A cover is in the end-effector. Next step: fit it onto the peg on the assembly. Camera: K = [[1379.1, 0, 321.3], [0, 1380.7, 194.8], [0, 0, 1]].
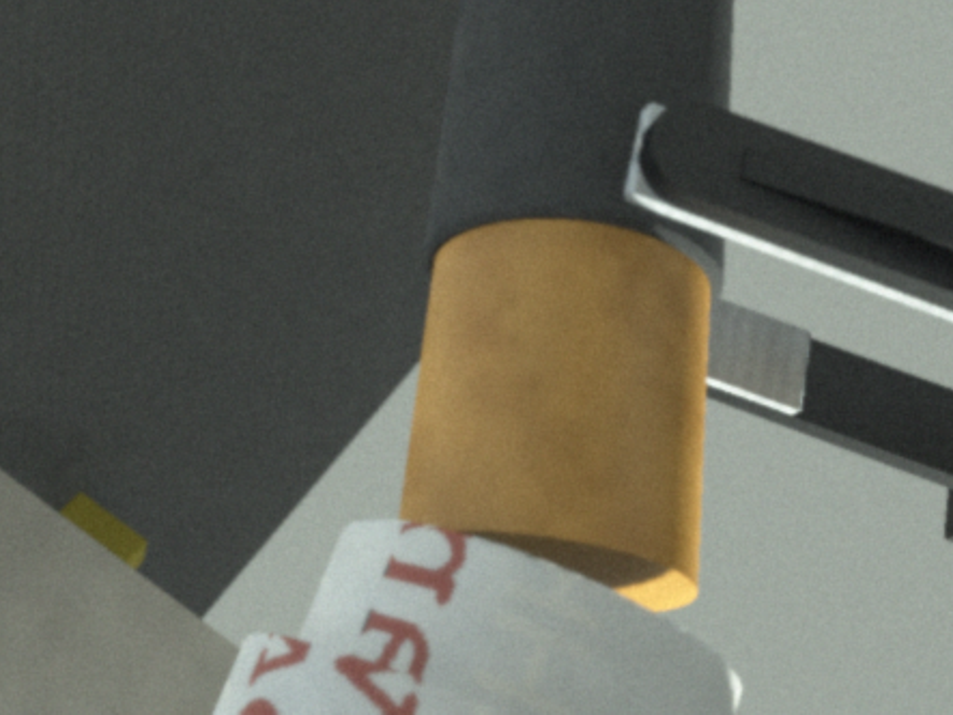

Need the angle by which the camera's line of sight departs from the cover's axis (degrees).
78°
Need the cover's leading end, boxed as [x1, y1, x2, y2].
[344, 517, 741, 697]
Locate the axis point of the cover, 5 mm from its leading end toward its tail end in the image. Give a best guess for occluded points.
(513, 671)
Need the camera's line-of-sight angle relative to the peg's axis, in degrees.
77°
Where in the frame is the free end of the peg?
(542, 575)
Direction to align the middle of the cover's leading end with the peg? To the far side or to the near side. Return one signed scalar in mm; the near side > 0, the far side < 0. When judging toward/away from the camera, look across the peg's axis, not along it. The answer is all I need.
-4.3
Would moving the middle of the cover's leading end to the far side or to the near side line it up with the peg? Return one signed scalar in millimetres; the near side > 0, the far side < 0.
-4.3
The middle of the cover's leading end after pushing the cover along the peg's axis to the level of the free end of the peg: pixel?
(538, 561)
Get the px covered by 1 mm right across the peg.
12.2
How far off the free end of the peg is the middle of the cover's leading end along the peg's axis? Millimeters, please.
3.8 mm
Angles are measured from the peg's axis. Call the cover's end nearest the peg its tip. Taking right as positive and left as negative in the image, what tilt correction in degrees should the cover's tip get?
-13°
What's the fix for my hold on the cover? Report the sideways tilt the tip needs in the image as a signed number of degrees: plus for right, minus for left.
-13°
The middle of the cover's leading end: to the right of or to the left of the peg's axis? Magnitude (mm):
Left, 0.4 mm
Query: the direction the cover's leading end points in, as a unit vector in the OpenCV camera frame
[0.39, -0.83, 0.41]
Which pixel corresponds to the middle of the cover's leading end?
(534, 610)
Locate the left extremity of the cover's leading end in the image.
(345, 536)
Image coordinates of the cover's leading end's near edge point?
(539, 557)
